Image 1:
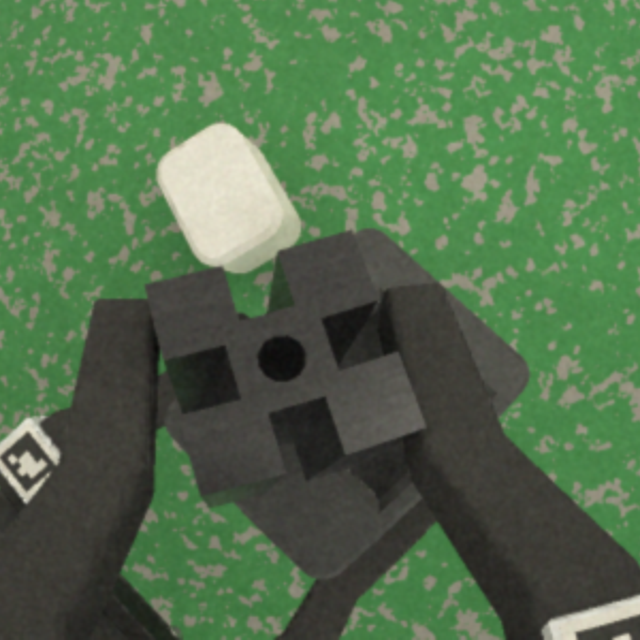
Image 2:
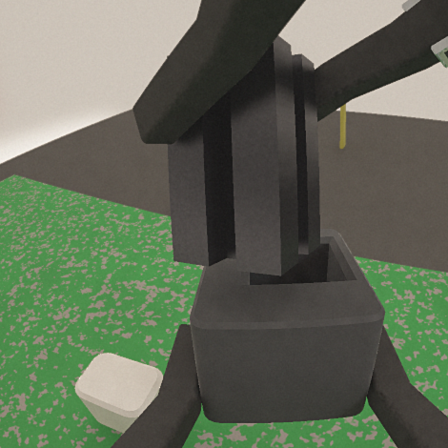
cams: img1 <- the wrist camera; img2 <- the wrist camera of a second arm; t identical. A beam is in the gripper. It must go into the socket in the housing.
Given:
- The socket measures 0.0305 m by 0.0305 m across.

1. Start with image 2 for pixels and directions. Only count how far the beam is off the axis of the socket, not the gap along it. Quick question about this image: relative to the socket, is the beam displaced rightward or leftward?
It's displaced leftward.
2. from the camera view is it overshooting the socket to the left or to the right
to the left
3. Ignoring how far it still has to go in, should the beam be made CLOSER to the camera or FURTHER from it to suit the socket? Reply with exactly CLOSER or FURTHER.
FURTHER
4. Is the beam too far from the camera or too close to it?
Too close to the camera, by 19.5 mm.
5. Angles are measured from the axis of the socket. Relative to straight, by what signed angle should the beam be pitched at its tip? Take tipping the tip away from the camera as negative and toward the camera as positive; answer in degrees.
-11°
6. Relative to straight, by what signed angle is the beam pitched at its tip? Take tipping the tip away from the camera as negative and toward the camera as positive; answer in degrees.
+11°
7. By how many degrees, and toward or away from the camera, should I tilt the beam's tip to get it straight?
11 degrees, away from the camera.
